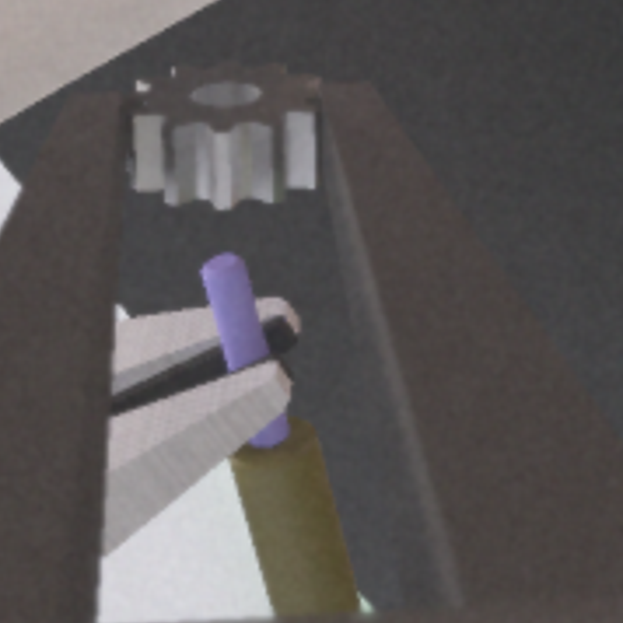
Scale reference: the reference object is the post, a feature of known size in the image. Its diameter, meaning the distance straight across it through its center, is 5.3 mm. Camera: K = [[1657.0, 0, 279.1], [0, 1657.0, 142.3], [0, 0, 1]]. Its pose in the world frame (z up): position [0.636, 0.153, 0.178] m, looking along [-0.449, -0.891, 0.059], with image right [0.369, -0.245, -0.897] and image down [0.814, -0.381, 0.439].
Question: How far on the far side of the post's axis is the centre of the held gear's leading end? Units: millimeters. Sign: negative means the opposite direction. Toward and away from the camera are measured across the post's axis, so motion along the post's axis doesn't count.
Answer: -22.5
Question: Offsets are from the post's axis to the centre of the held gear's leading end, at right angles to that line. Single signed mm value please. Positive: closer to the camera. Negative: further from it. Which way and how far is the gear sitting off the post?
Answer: 22.5
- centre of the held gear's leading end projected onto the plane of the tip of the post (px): (275, 341)
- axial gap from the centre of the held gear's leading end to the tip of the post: 21.2 mm
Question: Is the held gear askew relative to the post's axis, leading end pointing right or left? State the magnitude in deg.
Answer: left, 11.8°
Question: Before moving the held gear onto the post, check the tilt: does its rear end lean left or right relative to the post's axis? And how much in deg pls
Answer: right, 11.8°
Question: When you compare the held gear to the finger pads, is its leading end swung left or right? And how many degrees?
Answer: 0.0°
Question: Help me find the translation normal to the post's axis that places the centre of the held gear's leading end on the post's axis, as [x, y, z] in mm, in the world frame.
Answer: [-17.5, -14.1, 3.9]
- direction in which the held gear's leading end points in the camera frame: [0.02, 0.93, 0.37]
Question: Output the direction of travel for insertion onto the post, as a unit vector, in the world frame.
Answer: [0.64, -0.74, 0.21]
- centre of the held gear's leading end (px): (228, 167)
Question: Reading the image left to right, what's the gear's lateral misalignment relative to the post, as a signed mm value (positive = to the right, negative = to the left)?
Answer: +3.5 mm
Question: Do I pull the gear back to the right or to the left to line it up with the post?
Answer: left
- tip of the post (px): (221, 261)
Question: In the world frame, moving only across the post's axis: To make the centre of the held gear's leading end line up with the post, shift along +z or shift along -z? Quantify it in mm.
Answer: +z, 3.9 mm
